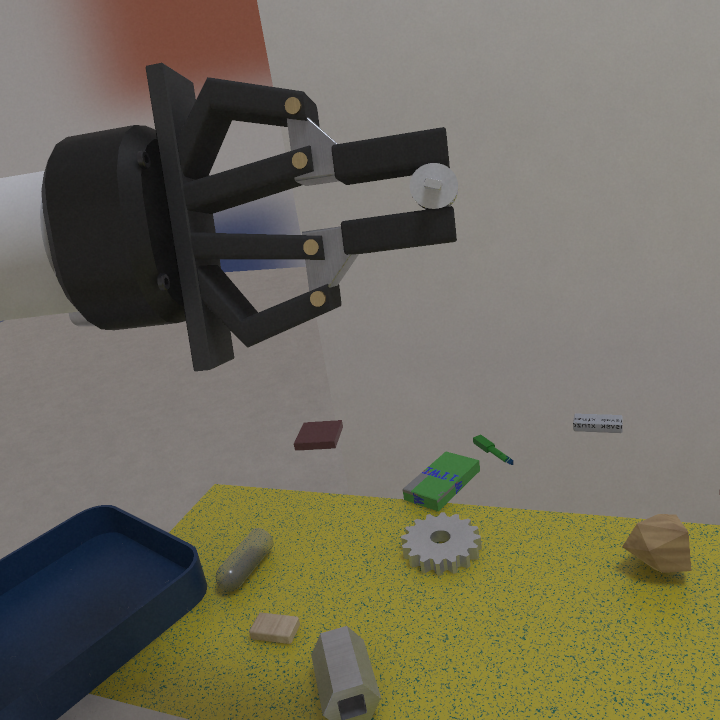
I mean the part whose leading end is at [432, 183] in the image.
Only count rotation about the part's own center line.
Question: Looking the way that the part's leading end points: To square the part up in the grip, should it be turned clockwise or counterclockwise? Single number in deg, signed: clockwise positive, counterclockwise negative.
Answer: 19
